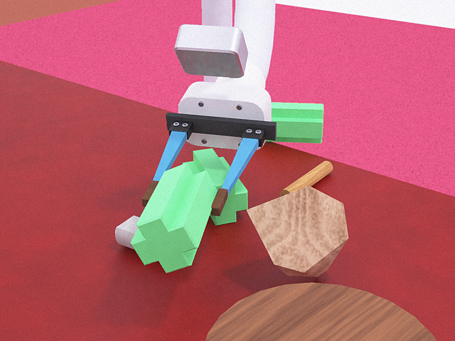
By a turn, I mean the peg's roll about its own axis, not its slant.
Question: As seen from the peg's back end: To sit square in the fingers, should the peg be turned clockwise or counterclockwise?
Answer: Counterclockwise

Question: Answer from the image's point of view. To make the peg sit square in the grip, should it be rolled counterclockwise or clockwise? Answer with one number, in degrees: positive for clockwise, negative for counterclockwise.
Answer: 26
